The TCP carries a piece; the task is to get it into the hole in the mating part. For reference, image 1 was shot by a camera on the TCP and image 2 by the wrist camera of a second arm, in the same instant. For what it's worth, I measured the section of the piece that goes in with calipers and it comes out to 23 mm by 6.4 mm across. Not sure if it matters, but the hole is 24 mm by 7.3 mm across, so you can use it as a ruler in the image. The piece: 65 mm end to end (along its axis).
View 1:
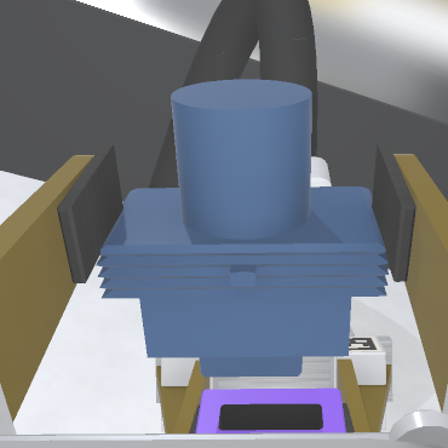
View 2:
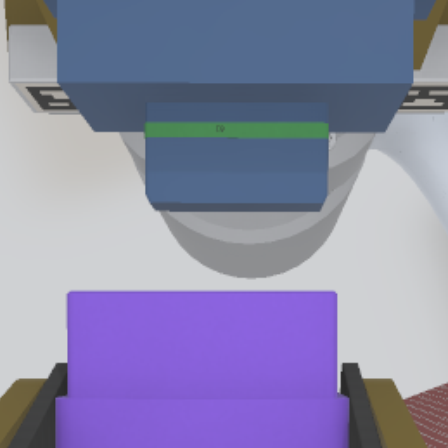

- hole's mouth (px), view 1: (271, 416)
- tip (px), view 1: (252, 366)
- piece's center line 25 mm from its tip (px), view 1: (248, 276)
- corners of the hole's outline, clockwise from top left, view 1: (220, 404), (321, 403), (323, 429), (217, 430)
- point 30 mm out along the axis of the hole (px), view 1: (269, 311)
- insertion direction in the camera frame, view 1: [0.00, 0.92, 0.39]
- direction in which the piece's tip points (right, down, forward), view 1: [0.01, 0.92, 0.39]
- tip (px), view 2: (237, 207)
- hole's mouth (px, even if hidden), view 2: (206, 295)
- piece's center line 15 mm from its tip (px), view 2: (237, 89)
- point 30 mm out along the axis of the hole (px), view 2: (205, 69)
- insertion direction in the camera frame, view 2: [0.00, 1.00, 0.04]
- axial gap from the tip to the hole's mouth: 11.0 mm
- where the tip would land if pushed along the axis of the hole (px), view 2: (237, 293)
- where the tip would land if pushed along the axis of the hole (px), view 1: (253, 402)
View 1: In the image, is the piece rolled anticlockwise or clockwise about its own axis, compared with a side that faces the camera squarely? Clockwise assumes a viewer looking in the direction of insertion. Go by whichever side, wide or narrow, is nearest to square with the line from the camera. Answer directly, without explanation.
clockwise
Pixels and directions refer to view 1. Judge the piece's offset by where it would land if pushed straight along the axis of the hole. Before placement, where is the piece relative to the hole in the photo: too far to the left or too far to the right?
It's too far to the left.
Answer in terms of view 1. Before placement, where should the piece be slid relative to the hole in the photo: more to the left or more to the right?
It should be slid more to the right.
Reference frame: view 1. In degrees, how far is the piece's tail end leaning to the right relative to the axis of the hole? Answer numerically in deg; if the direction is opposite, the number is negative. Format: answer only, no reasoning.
0
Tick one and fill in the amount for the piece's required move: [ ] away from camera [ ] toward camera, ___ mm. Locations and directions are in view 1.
Toward camera, 4.4 mm
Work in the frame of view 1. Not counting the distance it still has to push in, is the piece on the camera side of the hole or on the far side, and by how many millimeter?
On the far side, 4.4 mm.
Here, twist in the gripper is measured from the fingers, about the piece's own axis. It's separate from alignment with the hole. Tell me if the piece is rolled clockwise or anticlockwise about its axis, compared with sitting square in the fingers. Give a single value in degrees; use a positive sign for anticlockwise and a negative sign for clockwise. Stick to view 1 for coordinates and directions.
0
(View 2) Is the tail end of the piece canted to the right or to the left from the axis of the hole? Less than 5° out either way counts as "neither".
neither
